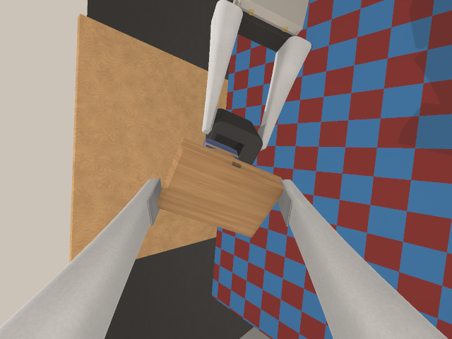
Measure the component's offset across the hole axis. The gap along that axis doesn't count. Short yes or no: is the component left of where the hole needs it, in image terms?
Yes

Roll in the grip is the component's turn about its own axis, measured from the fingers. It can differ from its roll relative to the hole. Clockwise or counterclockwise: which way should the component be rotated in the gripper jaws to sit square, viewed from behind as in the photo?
Counterclockwise

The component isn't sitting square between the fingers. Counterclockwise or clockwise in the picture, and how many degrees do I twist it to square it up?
Counterclockwise, 24°

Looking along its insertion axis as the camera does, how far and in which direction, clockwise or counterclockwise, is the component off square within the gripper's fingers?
It's 24° clockwise off square in the fingers.

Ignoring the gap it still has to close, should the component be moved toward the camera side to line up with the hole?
No

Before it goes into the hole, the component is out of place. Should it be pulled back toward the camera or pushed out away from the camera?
Pushed out
